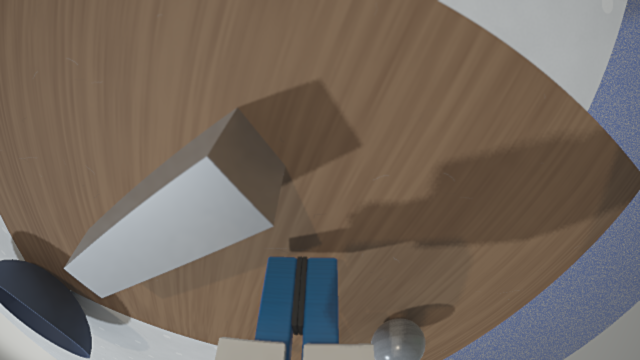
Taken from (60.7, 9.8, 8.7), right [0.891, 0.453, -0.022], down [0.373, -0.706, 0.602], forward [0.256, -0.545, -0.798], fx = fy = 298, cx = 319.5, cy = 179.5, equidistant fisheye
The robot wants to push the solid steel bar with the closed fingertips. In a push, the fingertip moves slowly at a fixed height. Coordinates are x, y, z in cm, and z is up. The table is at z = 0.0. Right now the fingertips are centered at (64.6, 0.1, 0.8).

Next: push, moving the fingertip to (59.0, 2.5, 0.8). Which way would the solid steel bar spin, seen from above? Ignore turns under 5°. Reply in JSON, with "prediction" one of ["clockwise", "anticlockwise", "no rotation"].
{"prediction": "anticlockwise"}
